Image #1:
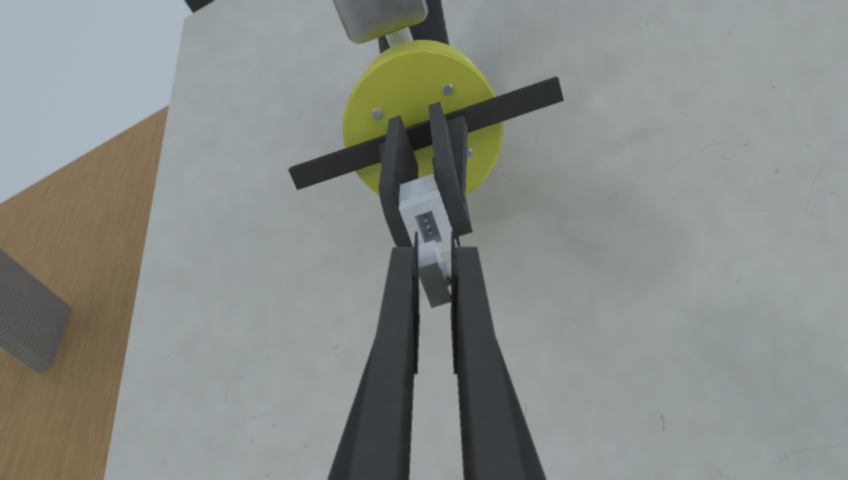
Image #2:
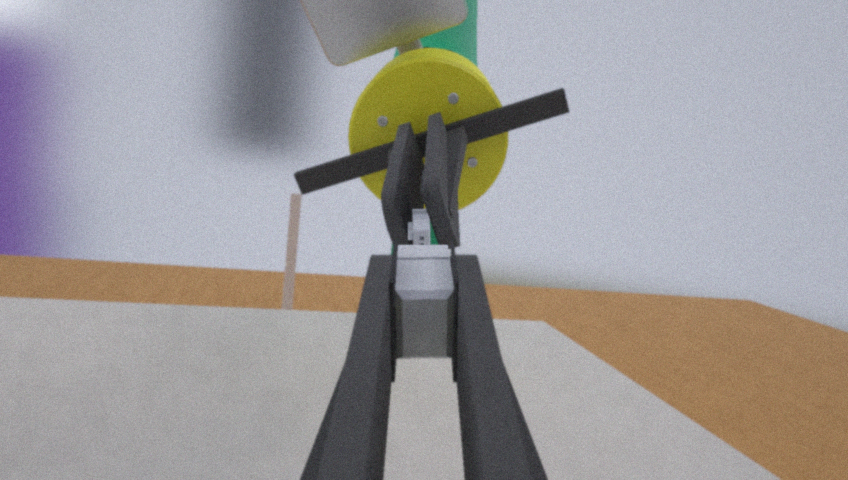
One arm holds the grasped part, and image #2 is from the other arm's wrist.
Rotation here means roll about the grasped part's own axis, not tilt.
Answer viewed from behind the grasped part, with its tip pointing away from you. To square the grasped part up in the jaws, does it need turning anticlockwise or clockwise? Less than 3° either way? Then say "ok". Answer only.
clockwise
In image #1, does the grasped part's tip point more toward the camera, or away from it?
away
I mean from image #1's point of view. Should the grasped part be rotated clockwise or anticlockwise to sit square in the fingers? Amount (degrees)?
18° clockwise
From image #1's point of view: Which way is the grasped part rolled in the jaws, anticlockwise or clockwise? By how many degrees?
18° anticlockwise
